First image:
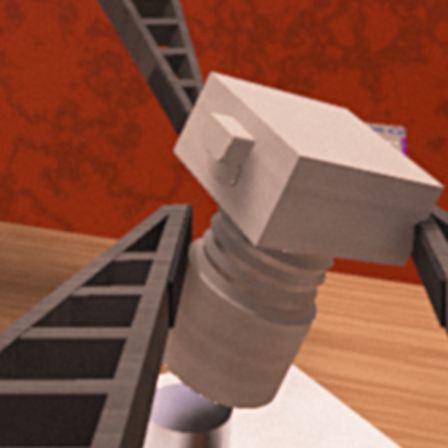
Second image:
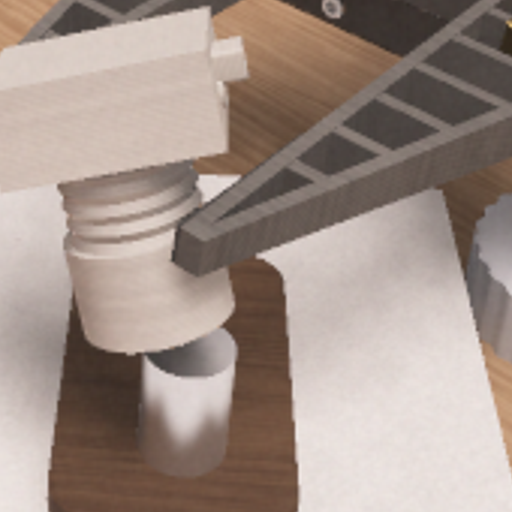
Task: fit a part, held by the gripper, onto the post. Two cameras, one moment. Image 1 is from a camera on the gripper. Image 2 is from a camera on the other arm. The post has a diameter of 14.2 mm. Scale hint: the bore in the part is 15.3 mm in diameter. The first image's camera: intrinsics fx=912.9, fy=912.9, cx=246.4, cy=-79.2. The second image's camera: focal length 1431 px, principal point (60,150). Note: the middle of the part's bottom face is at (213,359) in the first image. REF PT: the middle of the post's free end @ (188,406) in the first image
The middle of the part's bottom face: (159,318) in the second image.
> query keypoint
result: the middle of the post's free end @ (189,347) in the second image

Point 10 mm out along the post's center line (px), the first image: (193,344)
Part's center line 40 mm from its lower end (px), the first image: (321,140)
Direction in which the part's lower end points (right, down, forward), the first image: [-0.43, 0.90, 0.07]
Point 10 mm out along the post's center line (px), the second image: (194,294)
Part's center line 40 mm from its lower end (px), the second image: (100,62)
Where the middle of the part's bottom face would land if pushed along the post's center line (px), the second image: (157,349)
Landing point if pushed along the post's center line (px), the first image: (210,395)
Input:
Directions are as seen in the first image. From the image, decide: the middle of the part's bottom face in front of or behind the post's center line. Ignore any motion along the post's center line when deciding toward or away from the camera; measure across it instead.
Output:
Behind
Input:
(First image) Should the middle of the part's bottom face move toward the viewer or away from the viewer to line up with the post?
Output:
Toward
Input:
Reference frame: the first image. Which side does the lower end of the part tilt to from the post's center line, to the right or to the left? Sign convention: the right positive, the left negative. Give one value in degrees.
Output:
-21
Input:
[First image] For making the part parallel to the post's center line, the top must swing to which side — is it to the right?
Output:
No
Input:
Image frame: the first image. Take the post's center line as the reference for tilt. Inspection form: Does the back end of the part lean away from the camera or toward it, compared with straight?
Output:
The back end leans 3° toward the camera.
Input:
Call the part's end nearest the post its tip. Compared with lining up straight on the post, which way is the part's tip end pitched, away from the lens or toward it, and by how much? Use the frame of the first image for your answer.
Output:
Away from the lens, 3°
